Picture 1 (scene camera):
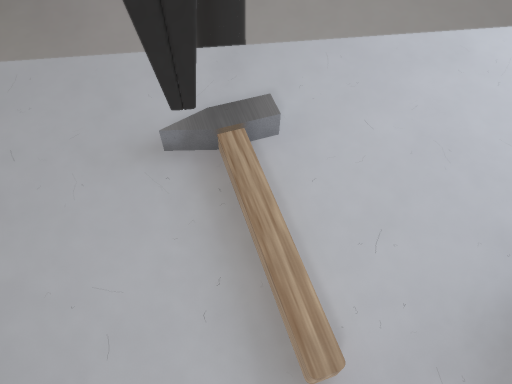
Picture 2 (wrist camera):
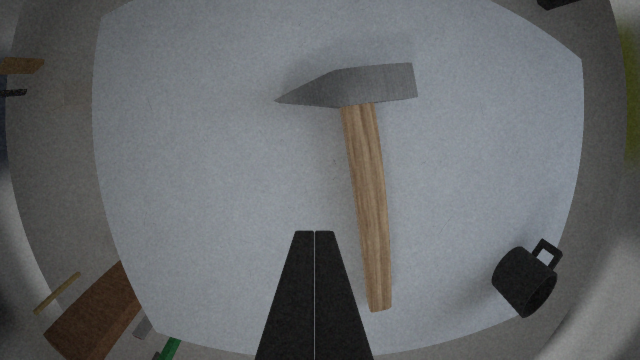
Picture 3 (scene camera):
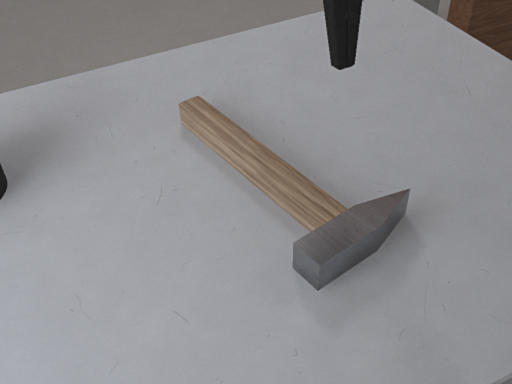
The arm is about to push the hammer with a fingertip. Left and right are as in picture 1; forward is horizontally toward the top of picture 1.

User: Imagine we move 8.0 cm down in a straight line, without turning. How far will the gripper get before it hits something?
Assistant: All the way
